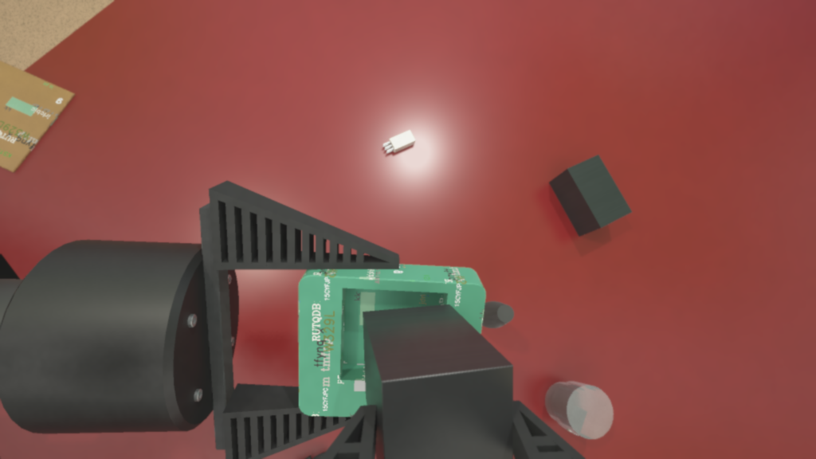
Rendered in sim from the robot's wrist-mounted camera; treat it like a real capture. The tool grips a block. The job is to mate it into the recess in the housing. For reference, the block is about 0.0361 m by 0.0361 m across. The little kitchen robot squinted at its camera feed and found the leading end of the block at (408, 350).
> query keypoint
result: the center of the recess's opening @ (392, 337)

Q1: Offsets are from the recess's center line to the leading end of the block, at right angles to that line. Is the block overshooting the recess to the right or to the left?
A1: right

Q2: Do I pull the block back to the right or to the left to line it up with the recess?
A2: left

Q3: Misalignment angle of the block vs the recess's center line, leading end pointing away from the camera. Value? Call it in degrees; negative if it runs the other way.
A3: 10

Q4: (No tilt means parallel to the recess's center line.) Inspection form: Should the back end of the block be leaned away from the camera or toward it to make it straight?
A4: The back end should be leaned 10° away from the camera.

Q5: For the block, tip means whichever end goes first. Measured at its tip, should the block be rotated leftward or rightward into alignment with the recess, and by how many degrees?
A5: Rightward, 10°

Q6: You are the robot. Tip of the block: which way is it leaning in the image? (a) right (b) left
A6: b

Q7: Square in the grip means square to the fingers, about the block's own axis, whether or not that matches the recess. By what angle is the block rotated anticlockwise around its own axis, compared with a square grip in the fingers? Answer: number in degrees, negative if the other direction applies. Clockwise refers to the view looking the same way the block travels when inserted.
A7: 1

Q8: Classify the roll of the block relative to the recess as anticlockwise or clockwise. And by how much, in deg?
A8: Anticlockwise, 4°
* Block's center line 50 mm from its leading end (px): (440, 416)
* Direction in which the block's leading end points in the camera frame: [-0.21, -0.09, 0.97]
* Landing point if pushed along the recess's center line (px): (407, 339)
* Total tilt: 14°
